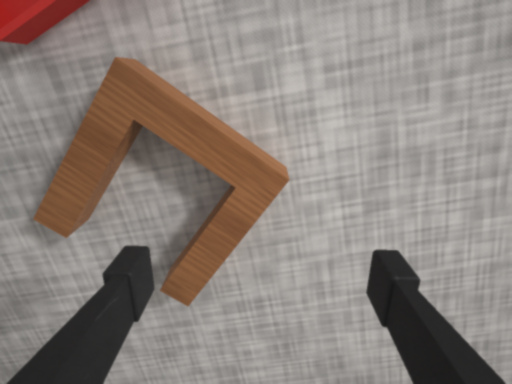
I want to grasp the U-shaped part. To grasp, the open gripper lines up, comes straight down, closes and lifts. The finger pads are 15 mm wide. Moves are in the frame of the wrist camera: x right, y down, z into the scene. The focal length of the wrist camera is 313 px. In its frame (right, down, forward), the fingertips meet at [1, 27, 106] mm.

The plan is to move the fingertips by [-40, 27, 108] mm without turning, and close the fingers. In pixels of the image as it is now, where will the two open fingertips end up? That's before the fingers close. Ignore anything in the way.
[145, 269] and [252, 271]

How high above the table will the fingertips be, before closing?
24 mm

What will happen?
It's held firmly, and lifts cleanly.

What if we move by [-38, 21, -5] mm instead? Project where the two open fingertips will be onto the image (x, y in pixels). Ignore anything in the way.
[29, 338] and [255, 343]

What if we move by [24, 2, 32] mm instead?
[230, 256] and [396, 258]

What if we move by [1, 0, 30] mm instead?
[177, 251] and [345, 254]

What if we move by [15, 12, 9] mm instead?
[201, 296] and [401, 299]
